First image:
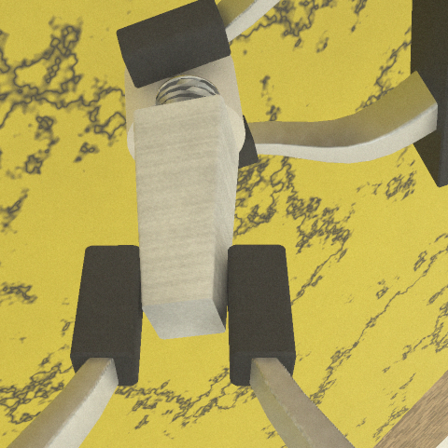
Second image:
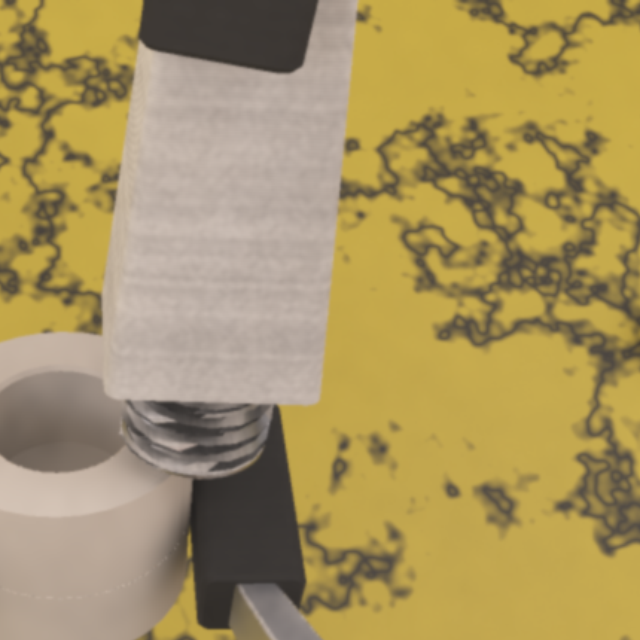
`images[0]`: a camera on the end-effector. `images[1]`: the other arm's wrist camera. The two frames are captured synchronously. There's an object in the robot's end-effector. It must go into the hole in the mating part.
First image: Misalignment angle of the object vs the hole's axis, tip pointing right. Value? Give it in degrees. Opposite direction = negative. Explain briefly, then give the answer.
Tip at (188, 99)
50 mm back along its center line: (185, 275)
If it were straight, that would be at (208, 278)
The difference has a component of 22.2 px left
At about 5.11 px/mm, that's 22.2 / 5.11 = 4.3 mm
Its rear end leans asin(4.3 / 50) = 5° that way, so its tip points right
=> +5

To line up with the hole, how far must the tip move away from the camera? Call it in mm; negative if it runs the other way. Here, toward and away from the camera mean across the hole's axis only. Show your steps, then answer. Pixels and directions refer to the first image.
The first image: tip at (188, 99), hole at (186, 140)
The second image: tip at (192, 434), hole at (58, 415)
Let g be the gap along the axis, d the offset away from the first image's camera, and s the offset to the right in the first image
s ≈ 1.5 mm
In the first image it looks -9.5 mm out along the axis: 0.74 g + 0.68 d = -9.5
In the second image it looks 14.2 mm across the axis (right is positive): -0.98 d - 0.22 s = 14.2
Solving: g = 0.8 mm, d = -14.8 mm
=> +14.8

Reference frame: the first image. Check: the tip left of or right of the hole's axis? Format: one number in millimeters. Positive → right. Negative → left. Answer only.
+1.5

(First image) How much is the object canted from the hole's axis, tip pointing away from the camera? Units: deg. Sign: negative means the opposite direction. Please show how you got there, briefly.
Tip at (188, 99)
50 mm back along its center line: (185, 275)
If it were straight, that would be at (208, 278)
The difference has a component of 5.3 px towards the camera
At about 2.64 px/mm, that's 5.3 / 2.64 = 2.0 mm
Its rear end leans asin(2.0 / 50) = 2° that way, so its tip points away from the camera
=> +2
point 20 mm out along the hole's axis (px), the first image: (192, 201)
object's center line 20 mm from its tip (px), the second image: (212, 272)
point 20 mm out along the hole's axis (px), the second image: (51, 265)
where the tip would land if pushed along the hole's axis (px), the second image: (192, 439)
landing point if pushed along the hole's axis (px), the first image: (188, 96)

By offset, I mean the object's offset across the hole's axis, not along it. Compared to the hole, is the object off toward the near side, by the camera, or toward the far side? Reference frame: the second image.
Toward the near side, 3.7 mm.

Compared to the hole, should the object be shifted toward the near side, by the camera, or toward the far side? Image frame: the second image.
Toward the far side, 3.7 mm.

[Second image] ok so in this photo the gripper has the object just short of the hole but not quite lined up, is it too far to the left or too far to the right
too far to the right

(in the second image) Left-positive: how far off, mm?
-14.6 mm

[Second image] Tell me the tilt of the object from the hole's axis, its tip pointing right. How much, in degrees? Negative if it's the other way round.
-3

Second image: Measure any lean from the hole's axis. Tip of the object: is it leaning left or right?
Left.
